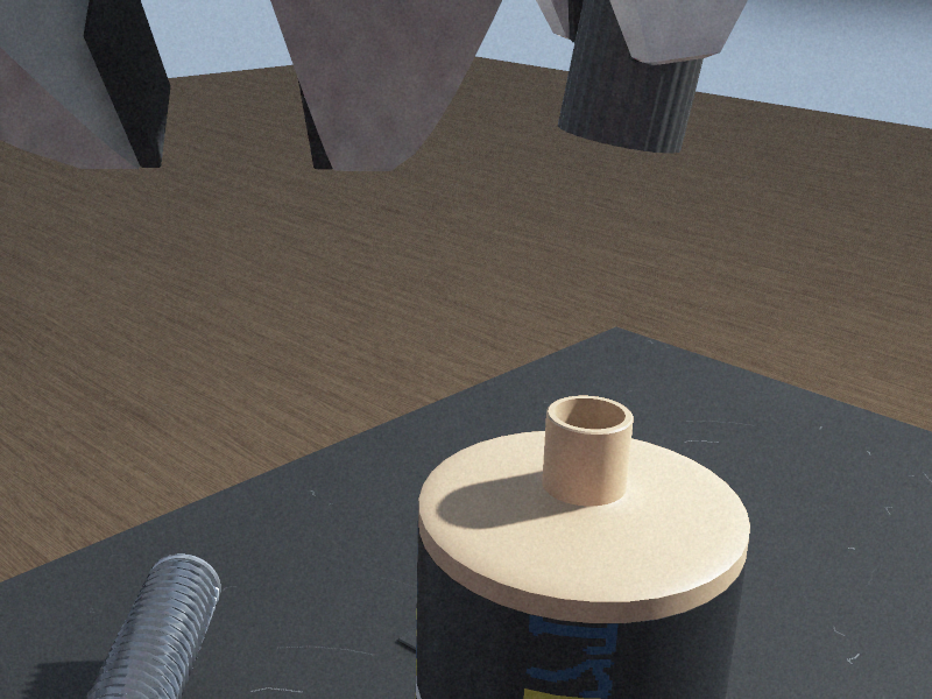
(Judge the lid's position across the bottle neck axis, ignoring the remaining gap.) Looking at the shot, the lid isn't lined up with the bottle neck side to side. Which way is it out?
Right
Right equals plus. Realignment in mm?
-0.8 mm
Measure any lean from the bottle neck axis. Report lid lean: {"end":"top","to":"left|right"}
{"end":"top","to":"right"}
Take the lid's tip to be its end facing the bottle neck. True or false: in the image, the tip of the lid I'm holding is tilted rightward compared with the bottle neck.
False
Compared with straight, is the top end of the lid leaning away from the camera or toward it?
Away
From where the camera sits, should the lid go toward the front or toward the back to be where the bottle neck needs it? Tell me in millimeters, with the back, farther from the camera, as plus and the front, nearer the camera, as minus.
-6.0 mm
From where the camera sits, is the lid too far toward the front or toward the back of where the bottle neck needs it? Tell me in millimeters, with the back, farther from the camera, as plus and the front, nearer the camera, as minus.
+6.0 mm
